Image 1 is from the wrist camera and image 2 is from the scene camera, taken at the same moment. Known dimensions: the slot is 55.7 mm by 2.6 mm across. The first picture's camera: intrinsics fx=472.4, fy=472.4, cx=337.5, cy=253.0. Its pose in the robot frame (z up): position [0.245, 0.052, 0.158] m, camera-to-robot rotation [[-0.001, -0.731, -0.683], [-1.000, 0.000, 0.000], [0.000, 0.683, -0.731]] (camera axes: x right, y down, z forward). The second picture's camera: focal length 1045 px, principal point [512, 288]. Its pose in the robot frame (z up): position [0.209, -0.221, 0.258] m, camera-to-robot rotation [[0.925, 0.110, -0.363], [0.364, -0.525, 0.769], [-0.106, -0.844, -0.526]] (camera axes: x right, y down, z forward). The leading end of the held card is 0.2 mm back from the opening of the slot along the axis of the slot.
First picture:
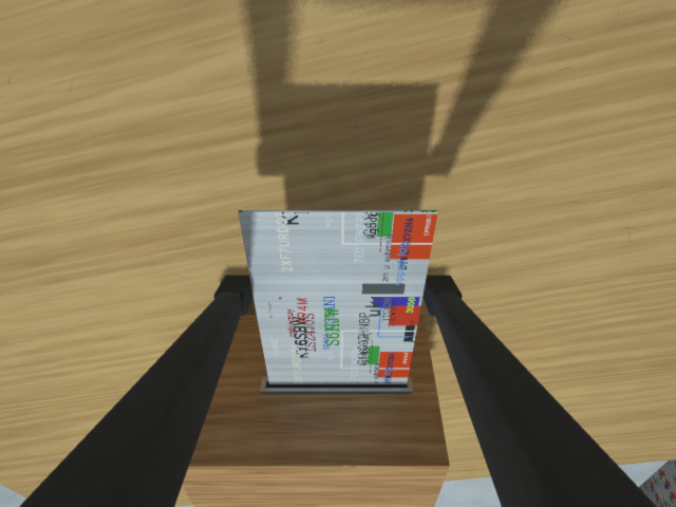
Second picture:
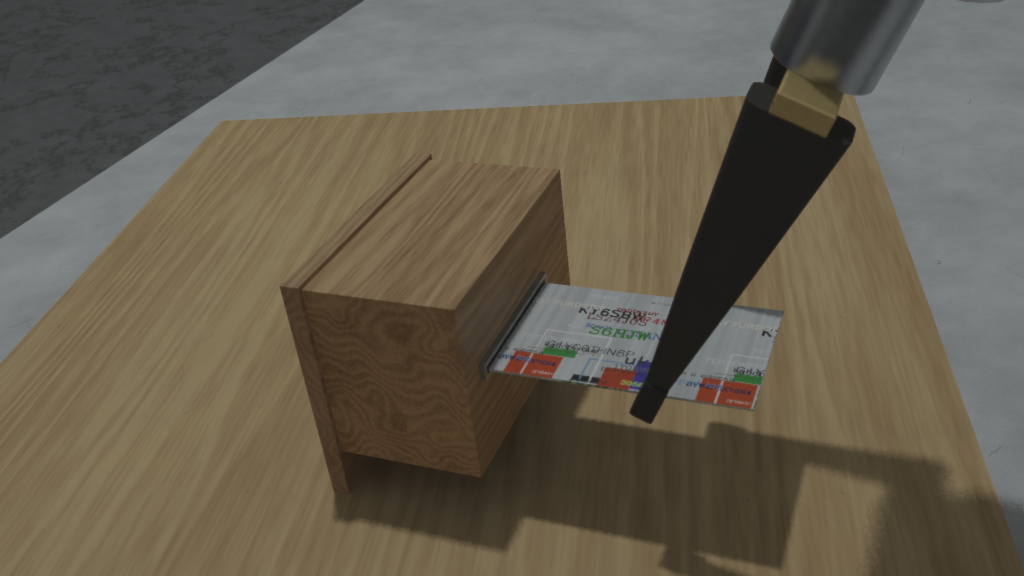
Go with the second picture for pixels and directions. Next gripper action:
It's lined up and straight, so slide it straight in.
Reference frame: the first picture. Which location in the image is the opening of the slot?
[336, 384]
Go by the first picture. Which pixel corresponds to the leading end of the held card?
[338, 383]
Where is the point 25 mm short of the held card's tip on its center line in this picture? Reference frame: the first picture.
[338, 345]
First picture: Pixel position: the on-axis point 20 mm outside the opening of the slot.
[336, 354]
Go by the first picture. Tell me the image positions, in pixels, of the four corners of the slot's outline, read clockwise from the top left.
[266, 381], [406, 381], [407, 387], [265, 387]
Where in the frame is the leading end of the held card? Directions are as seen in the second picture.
[518, 324]
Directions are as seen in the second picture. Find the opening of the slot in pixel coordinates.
[518, 323]
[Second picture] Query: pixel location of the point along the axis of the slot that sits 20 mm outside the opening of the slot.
[572, 330]
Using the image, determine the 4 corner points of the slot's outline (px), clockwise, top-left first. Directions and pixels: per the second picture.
[545, 278], [545, 284], [488, 373], [487, 366]
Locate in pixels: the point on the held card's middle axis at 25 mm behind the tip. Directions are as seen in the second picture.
[586, 333]
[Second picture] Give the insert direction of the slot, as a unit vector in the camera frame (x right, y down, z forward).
[-0.93, -0.11, 0.36]
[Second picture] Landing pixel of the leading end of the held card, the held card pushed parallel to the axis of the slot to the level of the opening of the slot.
[517, 324]
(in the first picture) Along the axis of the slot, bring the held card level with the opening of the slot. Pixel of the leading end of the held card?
[338, 384]
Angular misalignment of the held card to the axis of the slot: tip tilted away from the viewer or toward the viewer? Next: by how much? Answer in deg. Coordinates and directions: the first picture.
0.1° toward
